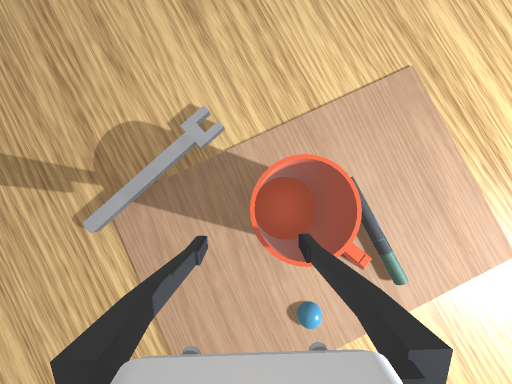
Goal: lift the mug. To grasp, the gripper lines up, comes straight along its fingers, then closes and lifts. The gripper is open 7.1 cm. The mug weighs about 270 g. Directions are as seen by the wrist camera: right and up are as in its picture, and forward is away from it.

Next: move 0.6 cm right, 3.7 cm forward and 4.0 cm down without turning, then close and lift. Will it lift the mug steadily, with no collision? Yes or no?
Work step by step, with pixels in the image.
Open fingertips: [223, 273] and [296, 271]
Their height above the table: 5.8 cm
Way in: clear.
Between the pads: nothing. They close 1.4 cm to the side of it.
Answer: No

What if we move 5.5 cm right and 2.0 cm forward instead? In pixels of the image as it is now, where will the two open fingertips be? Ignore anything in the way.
[275, 236] and [355, 234]

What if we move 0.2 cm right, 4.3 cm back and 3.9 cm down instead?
[192, 330] and [317, 326]
